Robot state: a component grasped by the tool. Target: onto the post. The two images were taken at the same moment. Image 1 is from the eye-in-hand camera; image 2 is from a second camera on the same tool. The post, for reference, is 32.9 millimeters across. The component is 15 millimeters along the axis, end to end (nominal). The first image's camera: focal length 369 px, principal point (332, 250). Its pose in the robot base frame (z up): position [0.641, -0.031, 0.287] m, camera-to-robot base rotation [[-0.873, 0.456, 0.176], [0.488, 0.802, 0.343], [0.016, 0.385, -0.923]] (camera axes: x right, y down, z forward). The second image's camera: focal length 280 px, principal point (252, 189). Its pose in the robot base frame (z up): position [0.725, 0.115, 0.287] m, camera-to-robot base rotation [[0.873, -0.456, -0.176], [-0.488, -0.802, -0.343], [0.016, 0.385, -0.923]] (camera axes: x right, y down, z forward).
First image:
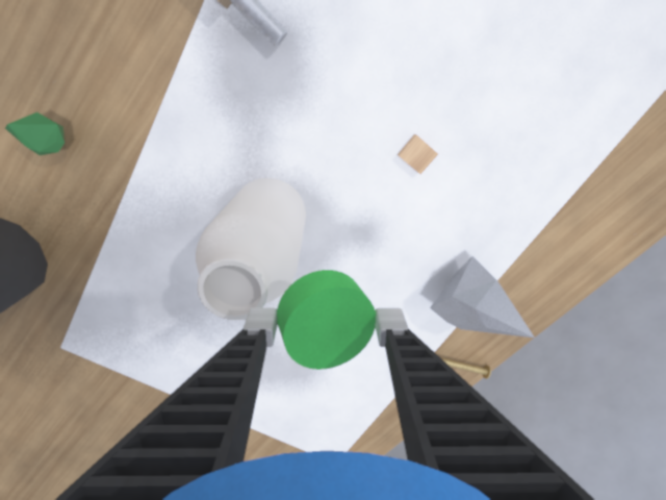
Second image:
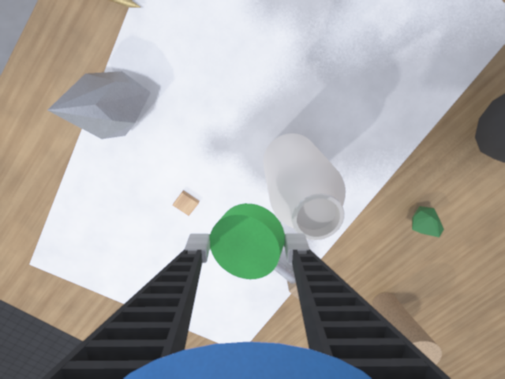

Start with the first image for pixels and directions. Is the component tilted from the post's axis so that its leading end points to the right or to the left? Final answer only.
Left

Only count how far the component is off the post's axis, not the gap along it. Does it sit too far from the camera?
No.

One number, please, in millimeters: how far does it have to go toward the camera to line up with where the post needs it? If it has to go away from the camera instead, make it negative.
-12 mm
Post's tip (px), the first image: (232, 291)
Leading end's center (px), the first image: (320, 309)
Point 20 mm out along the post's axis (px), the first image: (221, 314)
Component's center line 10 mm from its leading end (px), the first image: (327, 322)
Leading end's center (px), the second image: (251, 234)
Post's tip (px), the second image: (318, 218)
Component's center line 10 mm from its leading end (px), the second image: (246, 243)
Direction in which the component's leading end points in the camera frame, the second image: [0.28, -0.34, 0.90]
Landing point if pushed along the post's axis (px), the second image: (251, 219)
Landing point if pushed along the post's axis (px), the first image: (321, 289)
